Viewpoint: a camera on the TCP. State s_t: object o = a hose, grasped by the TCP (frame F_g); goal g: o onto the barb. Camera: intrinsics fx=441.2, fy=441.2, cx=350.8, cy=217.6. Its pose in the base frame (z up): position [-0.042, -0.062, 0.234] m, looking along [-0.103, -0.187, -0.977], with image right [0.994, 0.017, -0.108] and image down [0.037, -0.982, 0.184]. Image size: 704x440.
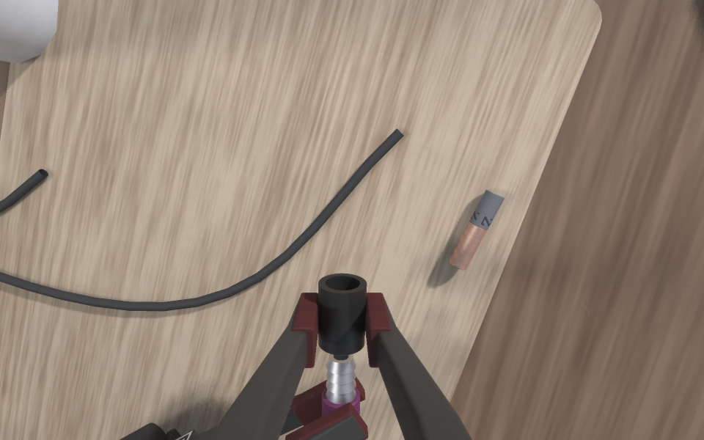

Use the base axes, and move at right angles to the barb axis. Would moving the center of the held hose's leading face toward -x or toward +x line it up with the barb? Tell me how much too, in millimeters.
-x, 1 mm
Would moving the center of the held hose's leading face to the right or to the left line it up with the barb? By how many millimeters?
0 mm
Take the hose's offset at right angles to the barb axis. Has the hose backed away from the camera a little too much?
No
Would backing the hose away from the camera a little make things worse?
No
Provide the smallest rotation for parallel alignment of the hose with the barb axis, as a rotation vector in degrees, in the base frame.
[-1, 0, 1]
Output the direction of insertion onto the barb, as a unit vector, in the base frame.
[0.00, -1.00, -0.08]
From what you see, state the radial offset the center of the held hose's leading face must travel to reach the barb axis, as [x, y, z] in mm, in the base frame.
[-1.2, 0.6, -8.2]
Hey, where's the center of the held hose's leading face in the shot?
[341, 342]
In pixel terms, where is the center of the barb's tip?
[341, 356]
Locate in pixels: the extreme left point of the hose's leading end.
[318, 342]
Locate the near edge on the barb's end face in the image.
[341, 363]
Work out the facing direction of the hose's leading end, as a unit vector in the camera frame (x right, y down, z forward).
[-0.02, 0.96, 0.28]
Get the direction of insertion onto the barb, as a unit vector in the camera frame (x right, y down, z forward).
[-0.01, 0.97, 0.26]
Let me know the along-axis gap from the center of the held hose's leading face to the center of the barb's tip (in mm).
12 mm
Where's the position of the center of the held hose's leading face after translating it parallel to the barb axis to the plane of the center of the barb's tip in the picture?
[341, 367]
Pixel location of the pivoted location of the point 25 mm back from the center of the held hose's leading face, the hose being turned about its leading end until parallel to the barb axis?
[341, 287]
